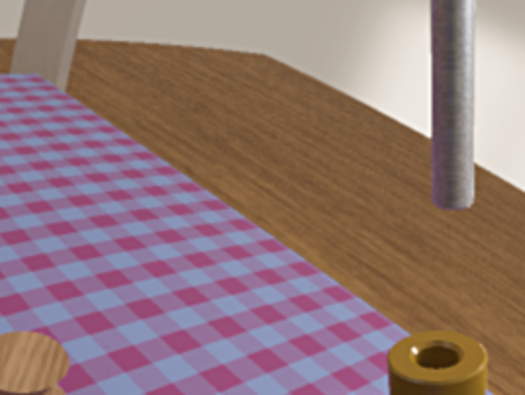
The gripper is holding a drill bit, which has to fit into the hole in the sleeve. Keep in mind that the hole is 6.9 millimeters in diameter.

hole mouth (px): (436, 354)
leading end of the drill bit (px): (452, 205)
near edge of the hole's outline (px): (436, 366)
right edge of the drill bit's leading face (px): (469, 205)
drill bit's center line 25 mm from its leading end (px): (452, 20)
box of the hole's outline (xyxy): [414, 342, 459, 366]
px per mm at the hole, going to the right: 6.6
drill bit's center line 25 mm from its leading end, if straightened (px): (451, 20)
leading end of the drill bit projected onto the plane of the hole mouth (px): (452, 350)

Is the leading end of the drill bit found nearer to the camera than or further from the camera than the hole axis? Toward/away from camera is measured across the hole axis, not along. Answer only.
further

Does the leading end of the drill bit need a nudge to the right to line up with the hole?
no

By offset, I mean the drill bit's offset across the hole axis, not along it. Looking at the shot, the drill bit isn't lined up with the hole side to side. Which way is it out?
Right
